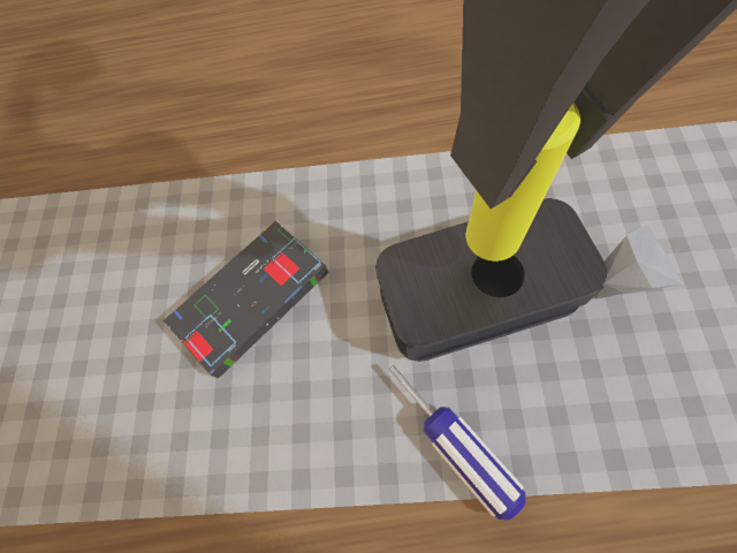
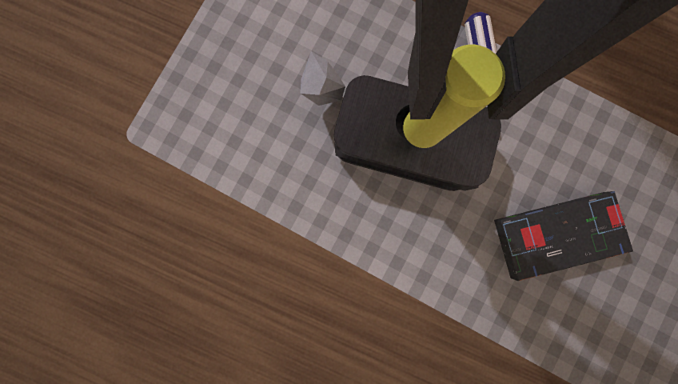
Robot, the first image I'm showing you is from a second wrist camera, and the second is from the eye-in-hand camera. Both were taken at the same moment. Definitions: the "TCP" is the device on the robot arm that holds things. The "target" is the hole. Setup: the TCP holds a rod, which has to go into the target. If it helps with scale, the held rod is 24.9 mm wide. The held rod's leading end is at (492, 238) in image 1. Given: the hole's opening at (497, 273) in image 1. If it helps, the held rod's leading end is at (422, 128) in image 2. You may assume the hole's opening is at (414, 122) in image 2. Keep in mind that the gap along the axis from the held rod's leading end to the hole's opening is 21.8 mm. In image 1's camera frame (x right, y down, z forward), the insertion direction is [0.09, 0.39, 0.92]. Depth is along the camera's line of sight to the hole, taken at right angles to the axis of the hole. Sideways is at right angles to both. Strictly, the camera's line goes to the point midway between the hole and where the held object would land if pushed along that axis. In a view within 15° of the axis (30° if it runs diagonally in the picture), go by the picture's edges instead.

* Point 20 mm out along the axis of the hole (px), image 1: (505, 255)
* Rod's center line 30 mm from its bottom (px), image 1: (505, 203)
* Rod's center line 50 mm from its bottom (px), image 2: (449, 100)
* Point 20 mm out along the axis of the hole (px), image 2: (421, 113)
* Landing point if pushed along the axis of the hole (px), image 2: (415, 137)
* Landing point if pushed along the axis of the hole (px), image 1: (485, 258)

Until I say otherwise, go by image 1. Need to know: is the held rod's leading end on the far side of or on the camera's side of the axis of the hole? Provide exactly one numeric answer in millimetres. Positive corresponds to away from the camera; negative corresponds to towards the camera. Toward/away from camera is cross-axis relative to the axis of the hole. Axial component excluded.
5.3

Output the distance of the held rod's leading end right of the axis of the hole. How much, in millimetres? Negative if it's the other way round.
-8.3

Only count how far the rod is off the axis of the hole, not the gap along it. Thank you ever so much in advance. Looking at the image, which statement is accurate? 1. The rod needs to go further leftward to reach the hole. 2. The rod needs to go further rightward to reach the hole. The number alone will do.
2
